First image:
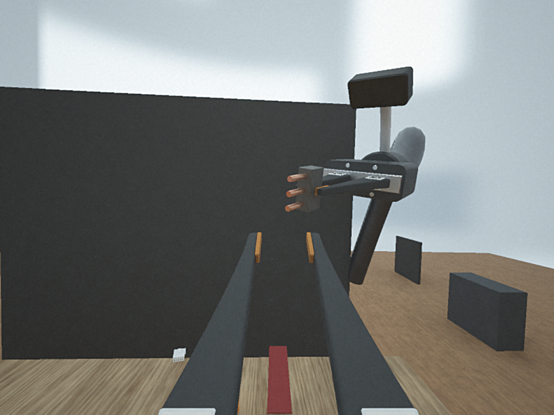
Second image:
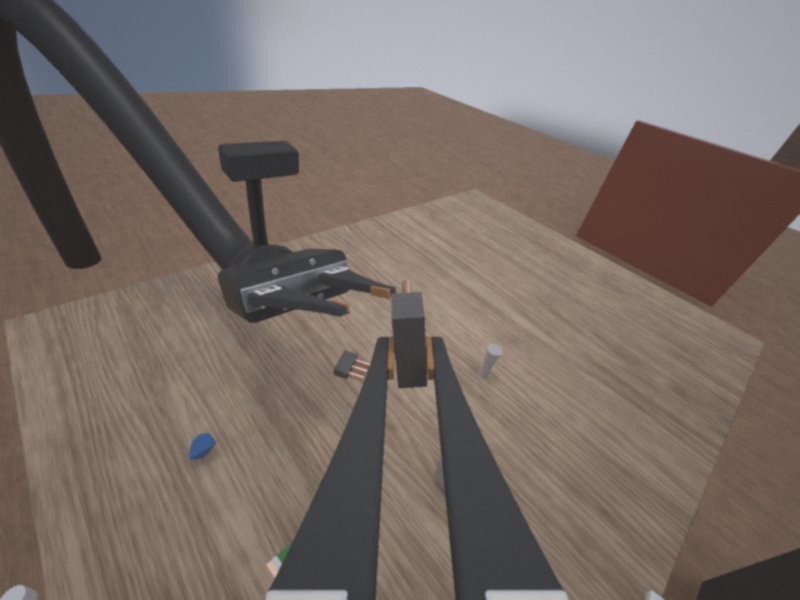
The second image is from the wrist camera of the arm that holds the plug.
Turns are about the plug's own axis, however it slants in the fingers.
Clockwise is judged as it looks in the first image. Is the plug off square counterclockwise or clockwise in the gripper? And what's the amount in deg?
Clockwise, 4°
